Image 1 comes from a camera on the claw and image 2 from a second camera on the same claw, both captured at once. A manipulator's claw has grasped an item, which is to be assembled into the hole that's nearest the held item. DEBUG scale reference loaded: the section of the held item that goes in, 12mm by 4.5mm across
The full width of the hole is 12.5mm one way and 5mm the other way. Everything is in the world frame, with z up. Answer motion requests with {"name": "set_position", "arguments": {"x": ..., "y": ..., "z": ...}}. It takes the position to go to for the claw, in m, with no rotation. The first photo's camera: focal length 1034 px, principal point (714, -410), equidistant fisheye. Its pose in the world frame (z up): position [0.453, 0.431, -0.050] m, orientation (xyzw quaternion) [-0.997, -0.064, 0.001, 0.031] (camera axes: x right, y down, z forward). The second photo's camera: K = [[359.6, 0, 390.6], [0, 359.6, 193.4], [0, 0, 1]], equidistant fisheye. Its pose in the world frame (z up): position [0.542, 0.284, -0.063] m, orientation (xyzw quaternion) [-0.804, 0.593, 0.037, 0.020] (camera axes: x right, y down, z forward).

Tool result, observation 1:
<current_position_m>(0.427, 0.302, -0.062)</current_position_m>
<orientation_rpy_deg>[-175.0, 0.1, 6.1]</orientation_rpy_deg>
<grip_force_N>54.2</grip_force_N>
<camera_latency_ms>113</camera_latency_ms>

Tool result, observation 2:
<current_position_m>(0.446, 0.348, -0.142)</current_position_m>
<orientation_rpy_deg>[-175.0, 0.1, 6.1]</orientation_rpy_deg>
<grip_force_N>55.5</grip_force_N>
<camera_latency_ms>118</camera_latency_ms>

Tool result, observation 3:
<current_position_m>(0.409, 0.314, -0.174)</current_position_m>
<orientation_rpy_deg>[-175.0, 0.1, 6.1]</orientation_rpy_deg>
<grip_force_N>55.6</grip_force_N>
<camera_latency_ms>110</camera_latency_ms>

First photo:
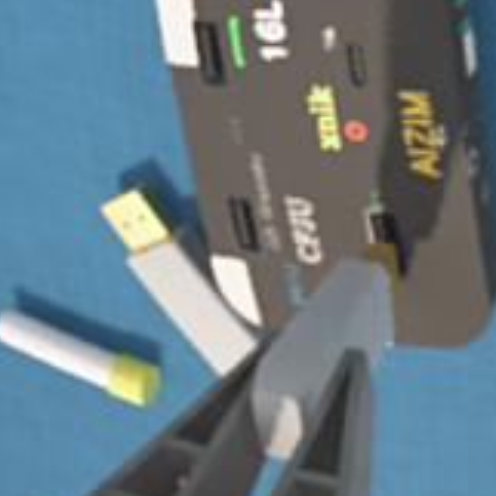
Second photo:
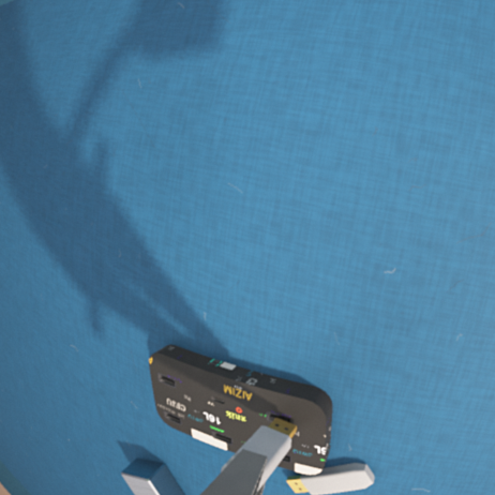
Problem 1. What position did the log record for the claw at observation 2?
(0.446, 0.348, -0.142)
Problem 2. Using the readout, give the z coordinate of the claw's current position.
-0.174 m
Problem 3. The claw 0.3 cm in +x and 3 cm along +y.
{"name": "set_position", "arguments": {"x": 0.412, "y": 0.344, "z": -0.174}}
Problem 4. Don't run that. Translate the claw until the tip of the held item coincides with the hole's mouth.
{"name": "set_position", "arguments": {"x": 0.408, "y": 0.319, "z": -0.176}}
